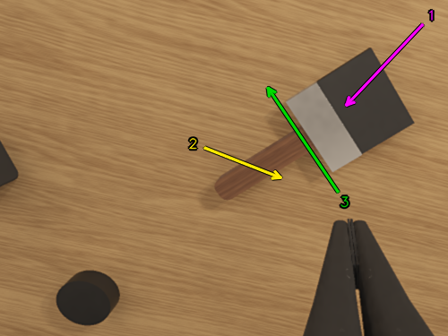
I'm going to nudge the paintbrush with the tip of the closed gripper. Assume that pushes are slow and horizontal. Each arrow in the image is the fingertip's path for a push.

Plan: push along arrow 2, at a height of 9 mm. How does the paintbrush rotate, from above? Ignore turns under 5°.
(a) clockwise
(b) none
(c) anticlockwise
c
